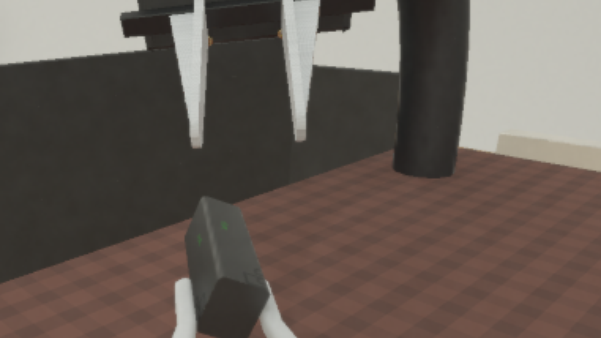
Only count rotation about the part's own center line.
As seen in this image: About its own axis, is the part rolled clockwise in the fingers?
yes
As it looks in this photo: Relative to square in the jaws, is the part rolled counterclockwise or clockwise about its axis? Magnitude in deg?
21° clockwise
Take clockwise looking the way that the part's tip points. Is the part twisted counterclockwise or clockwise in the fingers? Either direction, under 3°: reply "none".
clockwise
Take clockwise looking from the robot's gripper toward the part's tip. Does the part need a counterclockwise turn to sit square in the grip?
yes
